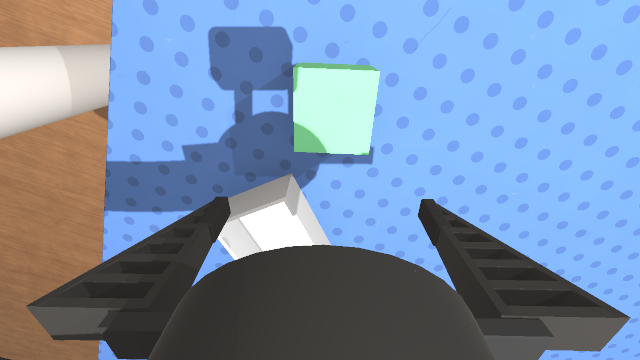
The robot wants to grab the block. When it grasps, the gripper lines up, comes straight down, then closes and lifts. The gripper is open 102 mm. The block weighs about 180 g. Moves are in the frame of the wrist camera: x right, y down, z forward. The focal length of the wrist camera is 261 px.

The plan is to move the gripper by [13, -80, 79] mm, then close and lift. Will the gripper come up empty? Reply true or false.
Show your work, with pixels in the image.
Open fingertips: [277, 101] and [398, 102]
Their height above the table: 31 mm
Way in: clear.
The fingers overlap it by 15 mm from their tips.
Width at the pads: 64 mm
Once gripped, the pads press on it head-on.
Weight: about 180 g
Center of mass: [333, 107], 7 mm horizontally from the middle of where it's gripped
The pads can hold that.
Answer: false

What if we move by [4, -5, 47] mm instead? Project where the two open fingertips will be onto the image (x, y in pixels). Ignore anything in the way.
[257, 192] and [399, 194]

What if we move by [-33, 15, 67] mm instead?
[217, 215] and [345, 217]

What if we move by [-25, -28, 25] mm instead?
[203, 157] and [363, 159]

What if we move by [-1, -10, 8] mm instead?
[232, 186] and [411, 188]
